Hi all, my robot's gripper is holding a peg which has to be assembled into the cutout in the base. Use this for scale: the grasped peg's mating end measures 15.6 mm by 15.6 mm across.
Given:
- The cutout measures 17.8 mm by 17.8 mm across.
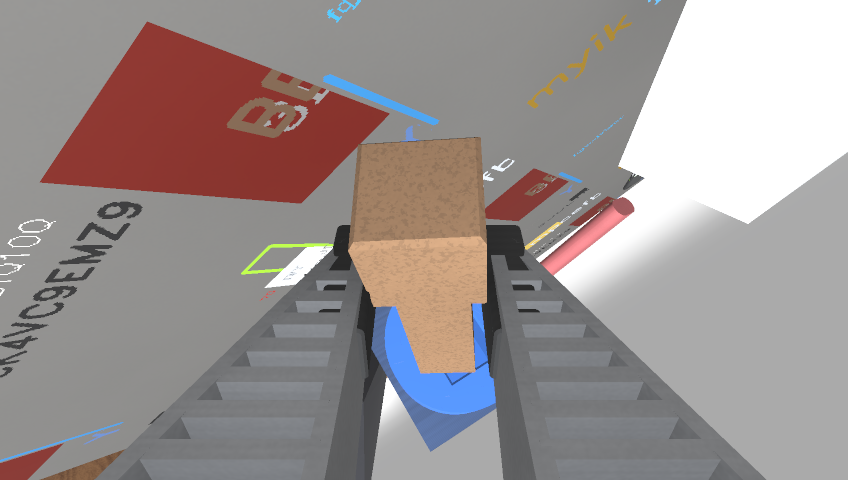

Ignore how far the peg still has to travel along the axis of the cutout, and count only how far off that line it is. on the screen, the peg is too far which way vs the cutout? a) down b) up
a
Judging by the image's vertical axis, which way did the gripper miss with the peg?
Down
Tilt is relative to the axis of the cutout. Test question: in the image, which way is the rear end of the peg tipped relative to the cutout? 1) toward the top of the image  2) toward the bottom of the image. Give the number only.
1
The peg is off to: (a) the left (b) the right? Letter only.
a
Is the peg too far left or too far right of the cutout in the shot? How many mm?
Left, 5.3 mm
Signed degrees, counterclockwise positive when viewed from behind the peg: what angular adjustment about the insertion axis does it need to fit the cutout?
+31
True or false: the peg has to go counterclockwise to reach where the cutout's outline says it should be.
True.
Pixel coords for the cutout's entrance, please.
(460, 344)
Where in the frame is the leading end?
(447, 346)
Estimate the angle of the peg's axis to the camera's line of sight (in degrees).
19°
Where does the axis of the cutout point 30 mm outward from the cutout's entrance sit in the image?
(467, 329)
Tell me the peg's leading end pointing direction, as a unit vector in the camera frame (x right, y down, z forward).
[0.10, 0.51, 0.86]
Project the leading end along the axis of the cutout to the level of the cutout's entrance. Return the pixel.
(444, 355)
